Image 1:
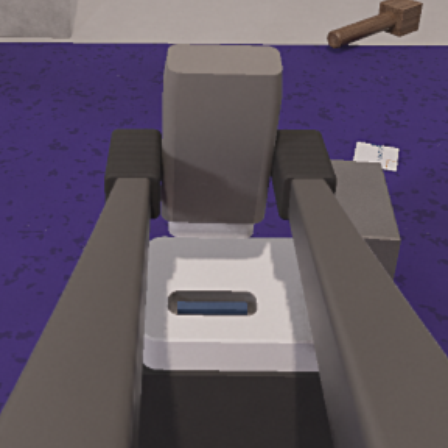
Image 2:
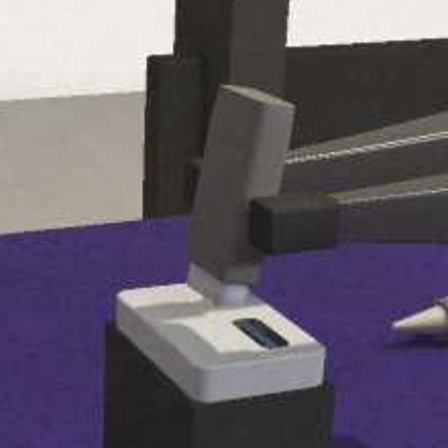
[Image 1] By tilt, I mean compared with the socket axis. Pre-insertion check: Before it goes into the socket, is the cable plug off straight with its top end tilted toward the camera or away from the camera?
Its top end is tilted 10° toward the camera.
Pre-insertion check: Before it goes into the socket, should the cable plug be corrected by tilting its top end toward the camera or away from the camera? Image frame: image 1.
Its top end should be tilted 10° away from the camera.
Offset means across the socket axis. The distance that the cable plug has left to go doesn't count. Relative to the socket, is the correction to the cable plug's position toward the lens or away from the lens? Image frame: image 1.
Toward the lens
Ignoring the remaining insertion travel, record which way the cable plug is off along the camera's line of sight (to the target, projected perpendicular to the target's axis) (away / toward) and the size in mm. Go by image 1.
Away, 13.2 mm
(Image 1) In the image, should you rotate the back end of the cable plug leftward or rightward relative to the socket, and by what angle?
Leftward, 2°
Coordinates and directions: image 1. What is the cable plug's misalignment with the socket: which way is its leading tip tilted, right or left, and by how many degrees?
Left, 2 degrees
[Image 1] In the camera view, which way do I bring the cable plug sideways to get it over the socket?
To the right
